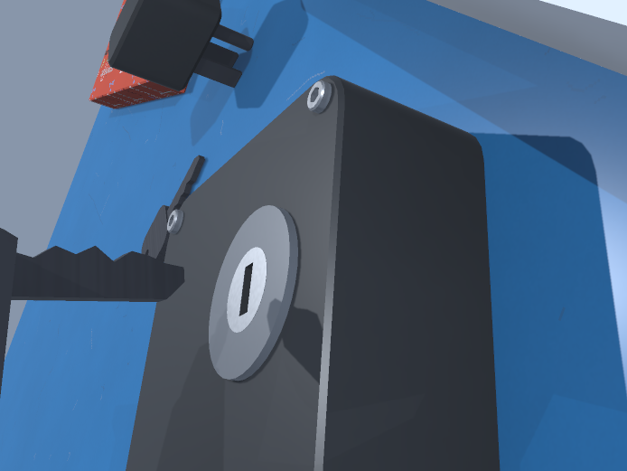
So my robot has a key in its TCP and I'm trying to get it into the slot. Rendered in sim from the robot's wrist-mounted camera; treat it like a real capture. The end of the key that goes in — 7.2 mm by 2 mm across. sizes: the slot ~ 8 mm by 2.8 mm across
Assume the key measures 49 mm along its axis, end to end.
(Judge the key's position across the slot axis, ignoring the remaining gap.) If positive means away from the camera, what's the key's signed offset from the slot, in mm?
-0.8 mm
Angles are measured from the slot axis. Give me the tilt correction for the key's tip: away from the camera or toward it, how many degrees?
Toward the camera, 18.8°
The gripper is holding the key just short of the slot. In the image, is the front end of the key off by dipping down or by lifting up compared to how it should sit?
up
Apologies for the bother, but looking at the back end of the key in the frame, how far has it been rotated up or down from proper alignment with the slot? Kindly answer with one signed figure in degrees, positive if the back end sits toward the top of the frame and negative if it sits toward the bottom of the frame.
-7.8°
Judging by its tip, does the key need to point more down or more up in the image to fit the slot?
down
